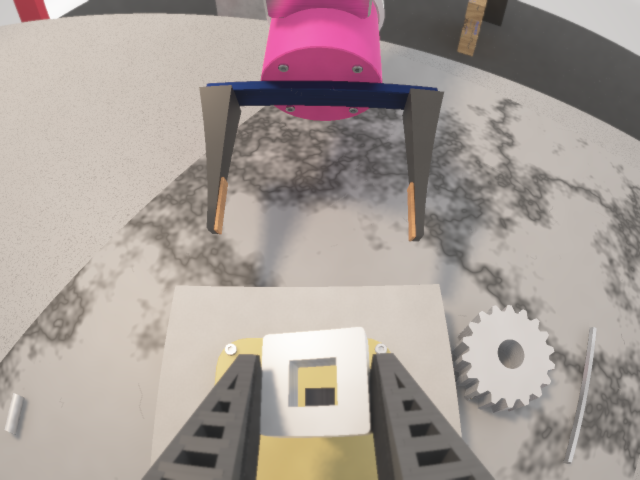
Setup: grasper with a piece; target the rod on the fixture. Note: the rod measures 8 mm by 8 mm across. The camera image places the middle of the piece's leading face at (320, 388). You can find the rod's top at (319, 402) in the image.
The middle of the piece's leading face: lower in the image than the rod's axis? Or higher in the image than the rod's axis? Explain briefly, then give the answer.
Leading end at (320, 388), rod at (319, 402)
Gap along the axis ≈ 4.3 mm
Pushed straight on, it lands at (320, 391)
Its miss has a component of 10.7 px up in the image
Scale that way ≈ 3.6 px/mm
Offset = 10.7 / 3.6 = 3.0 mm
=> higher

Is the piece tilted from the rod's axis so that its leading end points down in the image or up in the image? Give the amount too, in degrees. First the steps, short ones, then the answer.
Leading end at (320, 388)
10 mm back along its center line: (310, 380)
If it were straight, that would be at (320, 379)
The difference has a component of 0.6 px down in the image
At about 4.14 px/mm, that's 0.6 / 4.14 = 0.1 mm
Its top leans asin(0.1 / 10) = 1° that way, so its leading end points up in the image
=> up, 1°

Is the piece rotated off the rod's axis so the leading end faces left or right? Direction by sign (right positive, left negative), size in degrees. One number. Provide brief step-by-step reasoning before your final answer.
Leading end at (320, 388)
10 mm back along its center line: (310, 380)
If it were straight, that would be at (320, 379)
The difference has a component of 10.1 px left
At about 4.35 px/mm, that's 10.1 / 4.35 = 2.3 mm
Its top leans asin(2.3 / 10) = 13° that way, so its leading end points right
=> 13
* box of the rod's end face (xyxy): [304, 387, 335, 416]
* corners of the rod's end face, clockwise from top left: (304, 387), (334, 387), (335, 416), (304, 416)
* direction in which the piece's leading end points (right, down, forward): [0.23, 0.55, 0.80]
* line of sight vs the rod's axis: 9°
